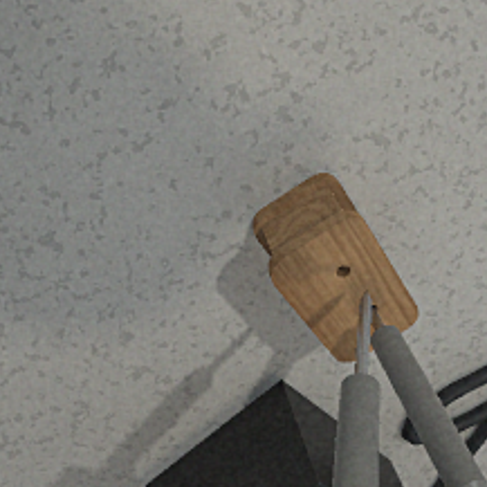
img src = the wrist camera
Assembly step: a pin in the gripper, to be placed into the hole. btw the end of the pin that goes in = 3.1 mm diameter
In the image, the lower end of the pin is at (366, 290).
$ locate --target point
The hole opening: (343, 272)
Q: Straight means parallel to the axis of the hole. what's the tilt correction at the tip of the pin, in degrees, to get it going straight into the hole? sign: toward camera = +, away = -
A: +8.6°
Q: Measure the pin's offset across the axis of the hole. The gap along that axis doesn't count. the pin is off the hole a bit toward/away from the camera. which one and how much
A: away, 2.6 mm
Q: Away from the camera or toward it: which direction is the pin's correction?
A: Toward the camera.
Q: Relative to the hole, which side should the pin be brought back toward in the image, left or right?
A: Left
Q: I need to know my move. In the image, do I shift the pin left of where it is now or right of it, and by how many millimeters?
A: Left of it, 3.0 mm
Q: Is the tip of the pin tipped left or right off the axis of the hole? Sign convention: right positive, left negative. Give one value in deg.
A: 19.4
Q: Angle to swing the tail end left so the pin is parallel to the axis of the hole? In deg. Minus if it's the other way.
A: -19.4
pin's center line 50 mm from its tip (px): (357, 440)
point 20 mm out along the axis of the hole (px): (367, 317)
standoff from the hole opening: 8.0 mm
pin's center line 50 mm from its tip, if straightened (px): (445, 430)
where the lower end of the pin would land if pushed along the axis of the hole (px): (356, 273)
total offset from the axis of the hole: 4.0 mm
